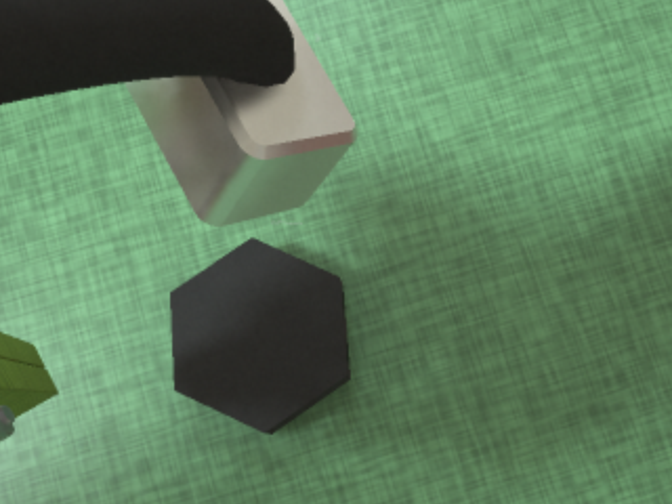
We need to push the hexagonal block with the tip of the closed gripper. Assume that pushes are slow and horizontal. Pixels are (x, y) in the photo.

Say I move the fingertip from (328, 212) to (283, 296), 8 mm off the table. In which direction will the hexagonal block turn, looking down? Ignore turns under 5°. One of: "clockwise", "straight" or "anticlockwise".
straight
